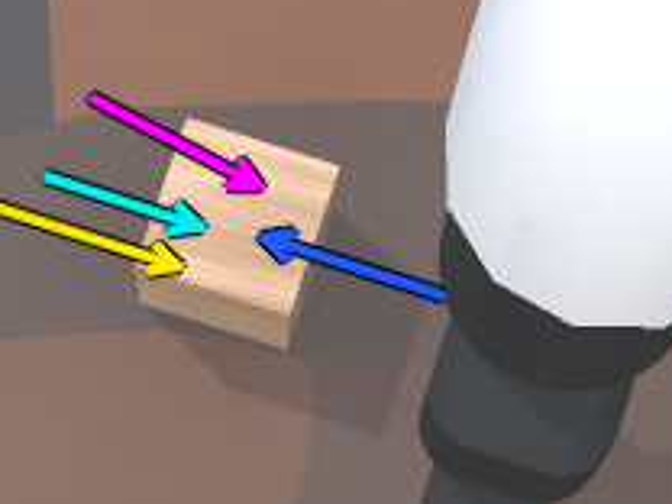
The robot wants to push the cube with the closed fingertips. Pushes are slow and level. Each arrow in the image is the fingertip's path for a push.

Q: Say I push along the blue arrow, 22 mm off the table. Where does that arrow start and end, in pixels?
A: From [442, 295] to [263, 237]

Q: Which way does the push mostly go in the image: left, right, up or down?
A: left

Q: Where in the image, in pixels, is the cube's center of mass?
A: [237, 235]

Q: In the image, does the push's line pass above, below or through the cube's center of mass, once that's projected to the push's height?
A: Through it

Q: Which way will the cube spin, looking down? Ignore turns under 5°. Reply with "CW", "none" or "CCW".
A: none
